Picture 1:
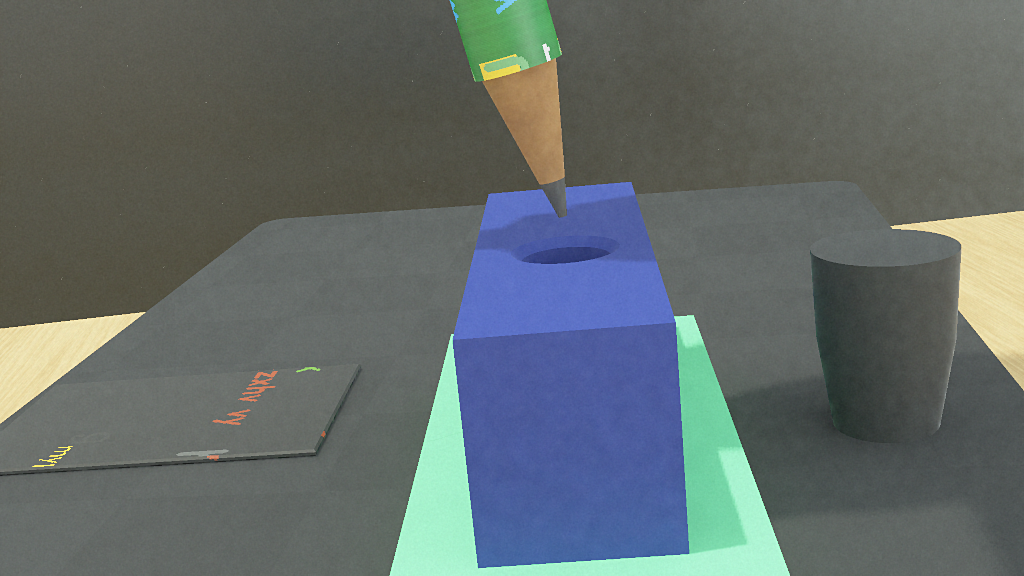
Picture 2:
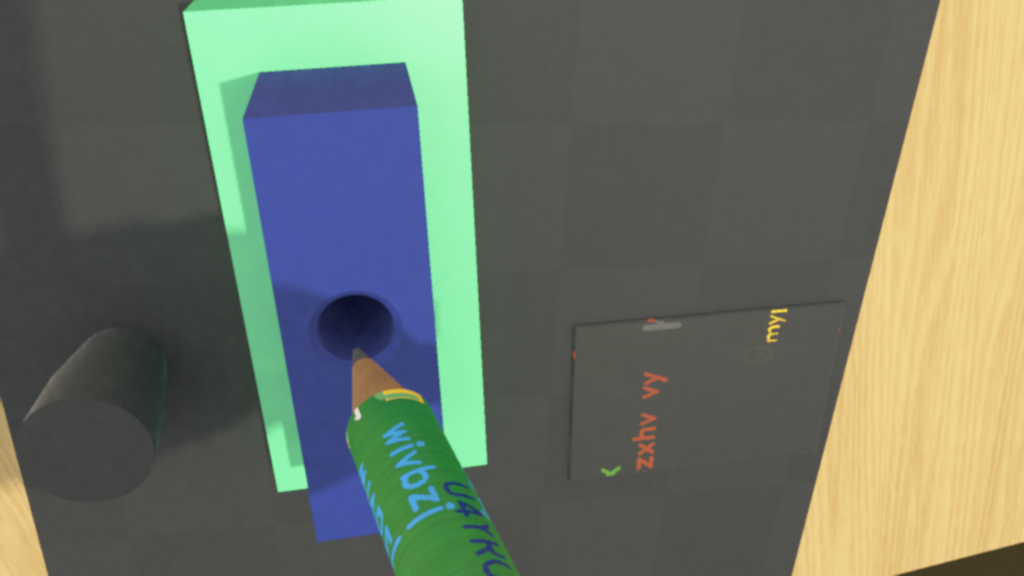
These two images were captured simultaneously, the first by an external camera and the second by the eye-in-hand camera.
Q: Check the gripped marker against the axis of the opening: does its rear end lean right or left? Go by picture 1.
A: Left
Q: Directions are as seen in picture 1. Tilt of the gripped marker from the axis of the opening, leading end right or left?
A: Right
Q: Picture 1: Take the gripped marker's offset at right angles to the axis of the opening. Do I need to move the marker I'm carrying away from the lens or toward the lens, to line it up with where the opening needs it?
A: I need to move it toward the lens.
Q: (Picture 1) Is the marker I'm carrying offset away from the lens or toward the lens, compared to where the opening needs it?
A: It's offset away from the lens.
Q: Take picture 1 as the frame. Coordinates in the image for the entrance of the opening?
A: [565, 249]
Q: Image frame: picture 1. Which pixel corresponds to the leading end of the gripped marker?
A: [562, 216]
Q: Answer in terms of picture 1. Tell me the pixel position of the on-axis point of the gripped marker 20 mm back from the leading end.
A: [535, 124]
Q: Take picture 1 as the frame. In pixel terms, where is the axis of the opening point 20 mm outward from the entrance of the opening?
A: [557, 154]
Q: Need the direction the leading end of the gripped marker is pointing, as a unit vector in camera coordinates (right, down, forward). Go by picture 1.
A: [0.29, 0.92, 0.25]
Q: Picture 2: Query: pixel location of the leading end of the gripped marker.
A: [356, 351]
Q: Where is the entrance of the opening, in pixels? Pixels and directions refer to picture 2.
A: [356, 332]
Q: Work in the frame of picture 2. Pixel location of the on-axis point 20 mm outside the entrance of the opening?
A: [357, 376]
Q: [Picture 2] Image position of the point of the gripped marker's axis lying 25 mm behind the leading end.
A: [382, 408]
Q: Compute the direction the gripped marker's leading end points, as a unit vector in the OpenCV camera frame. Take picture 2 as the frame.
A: [-0.37, -0.43, 0.83]
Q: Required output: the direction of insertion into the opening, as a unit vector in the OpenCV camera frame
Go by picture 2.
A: [-0.17, -0.45, 0.88]
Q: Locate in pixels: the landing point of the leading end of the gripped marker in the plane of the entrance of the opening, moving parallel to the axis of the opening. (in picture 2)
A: [356, 337]
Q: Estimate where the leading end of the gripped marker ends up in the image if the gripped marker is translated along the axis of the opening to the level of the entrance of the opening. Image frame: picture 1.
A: [565, 247]
